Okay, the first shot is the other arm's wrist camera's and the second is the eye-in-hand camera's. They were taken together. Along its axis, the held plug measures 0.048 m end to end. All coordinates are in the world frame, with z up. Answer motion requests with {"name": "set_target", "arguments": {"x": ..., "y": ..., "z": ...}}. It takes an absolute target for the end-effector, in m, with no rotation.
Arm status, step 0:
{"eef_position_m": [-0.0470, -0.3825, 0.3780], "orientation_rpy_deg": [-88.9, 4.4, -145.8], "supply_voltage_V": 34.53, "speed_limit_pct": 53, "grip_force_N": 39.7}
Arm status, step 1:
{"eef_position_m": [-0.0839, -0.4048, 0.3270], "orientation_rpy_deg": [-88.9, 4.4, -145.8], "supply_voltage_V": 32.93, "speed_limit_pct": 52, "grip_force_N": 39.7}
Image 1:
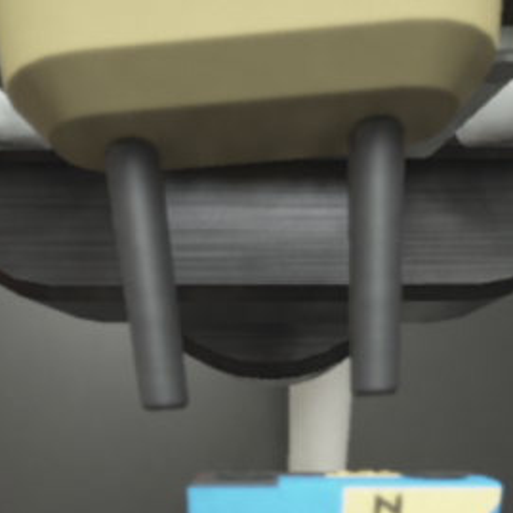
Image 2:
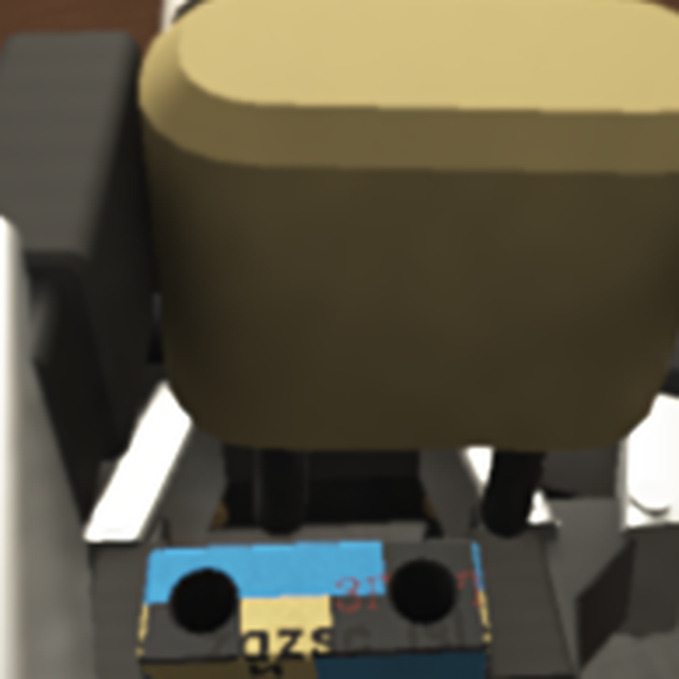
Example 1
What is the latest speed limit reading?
52%
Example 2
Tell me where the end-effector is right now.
[-0.0839, -0.4048, 0.3270]
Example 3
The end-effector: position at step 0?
[-0.0470, -0.3825, 0.3780]
